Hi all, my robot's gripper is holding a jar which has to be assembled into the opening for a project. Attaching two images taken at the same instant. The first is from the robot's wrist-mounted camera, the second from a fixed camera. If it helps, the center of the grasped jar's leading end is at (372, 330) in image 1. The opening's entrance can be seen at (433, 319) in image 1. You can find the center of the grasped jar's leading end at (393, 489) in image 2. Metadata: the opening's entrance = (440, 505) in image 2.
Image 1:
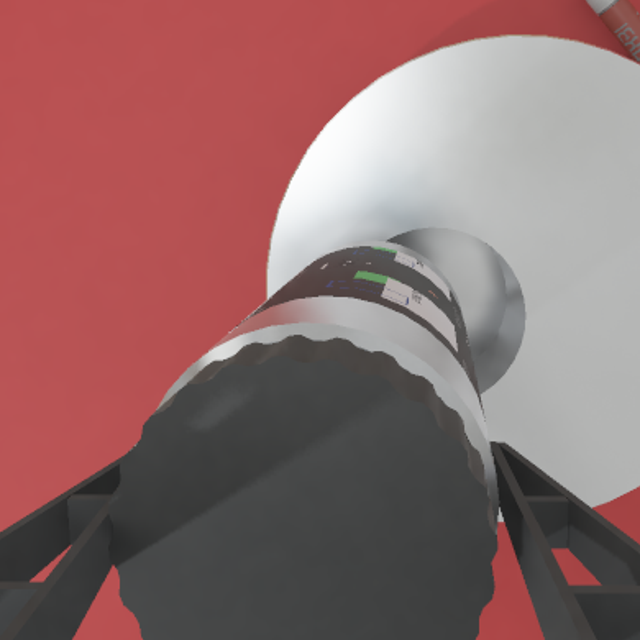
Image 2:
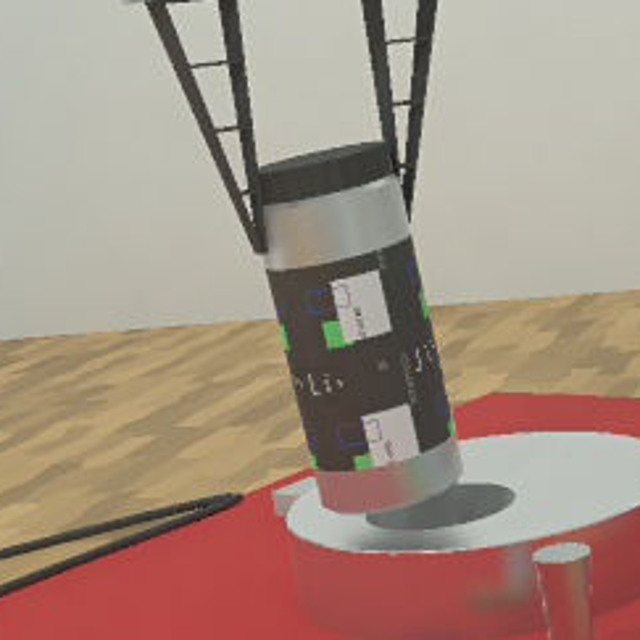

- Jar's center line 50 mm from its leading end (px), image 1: (356, 376)
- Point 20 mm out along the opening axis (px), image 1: (439, 335)
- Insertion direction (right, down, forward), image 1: [0.02, -0.16, 0.99]
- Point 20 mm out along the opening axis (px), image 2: (434, 456)
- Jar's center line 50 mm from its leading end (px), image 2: (365, 364)
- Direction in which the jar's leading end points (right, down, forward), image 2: [0.21, 0.97, 0.13]
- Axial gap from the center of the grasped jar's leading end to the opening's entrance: 12.1 mm
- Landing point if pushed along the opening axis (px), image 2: (397, 519)
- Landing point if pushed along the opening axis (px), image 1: (371, 321)
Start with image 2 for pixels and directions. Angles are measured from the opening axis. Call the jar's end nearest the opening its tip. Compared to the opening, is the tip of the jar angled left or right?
Right.
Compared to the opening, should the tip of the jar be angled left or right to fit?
Left.
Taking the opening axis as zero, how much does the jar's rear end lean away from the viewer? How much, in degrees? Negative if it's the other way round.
-1.3
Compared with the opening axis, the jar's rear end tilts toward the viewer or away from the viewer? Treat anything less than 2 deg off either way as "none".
none
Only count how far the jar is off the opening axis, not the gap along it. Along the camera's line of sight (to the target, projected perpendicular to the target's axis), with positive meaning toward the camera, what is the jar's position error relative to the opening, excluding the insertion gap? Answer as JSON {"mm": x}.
{"mm": 10.0}
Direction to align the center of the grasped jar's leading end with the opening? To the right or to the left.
Right
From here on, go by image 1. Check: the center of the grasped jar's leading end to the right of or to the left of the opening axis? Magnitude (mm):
Left, 19.8 mm
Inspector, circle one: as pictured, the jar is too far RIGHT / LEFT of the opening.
Left
